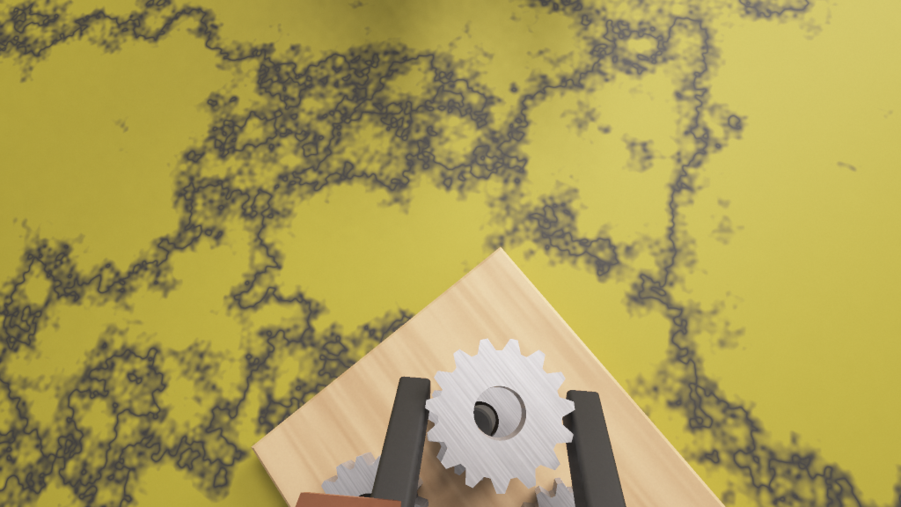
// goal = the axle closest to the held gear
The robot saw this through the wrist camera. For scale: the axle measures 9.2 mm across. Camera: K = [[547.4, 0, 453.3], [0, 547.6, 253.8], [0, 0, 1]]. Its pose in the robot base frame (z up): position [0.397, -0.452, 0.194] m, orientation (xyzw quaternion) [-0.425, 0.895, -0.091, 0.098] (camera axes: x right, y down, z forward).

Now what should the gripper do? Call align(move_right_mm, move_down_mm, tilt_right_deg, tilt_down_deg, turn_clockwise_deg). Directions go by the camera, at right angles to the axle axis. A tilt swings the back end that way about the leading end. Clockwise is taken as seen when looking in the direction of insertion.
align(-6.1, 3.7, -4, 1, 0)

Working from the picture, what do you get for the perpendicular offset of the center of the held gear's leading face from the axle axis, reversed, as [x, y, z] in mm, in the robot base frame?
[0.9, 7.1, 0.0]

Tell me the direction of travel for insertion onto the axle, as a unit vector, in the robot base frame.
[0.00, 0.00, -1.00]

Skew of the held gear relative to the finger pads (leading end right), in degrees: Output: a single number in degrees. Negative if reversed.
0

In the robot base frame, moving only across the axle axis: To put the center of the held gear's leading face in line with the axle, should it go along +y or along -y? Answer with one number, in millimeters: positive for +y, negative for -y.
+7.1
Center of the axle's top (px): (474, 426)
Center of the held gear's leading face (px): (497, 412)
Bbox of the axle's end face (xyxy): [458, 410, 489, 442]
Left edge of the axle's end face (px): (458, 426)
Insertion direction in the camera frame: [0.10, 0.25, 0.96]
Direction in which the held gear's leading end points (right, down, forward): [0.03, 0.26, 0.97]

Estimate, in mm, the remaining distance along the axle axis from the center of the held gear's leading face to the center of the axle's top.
Hard to tell from nearly end-on: about 0 to 12 mm. A look from the side would help.
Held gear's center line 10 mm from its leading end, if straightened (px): (496, 413)
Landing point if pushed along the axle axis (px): (498, 410)
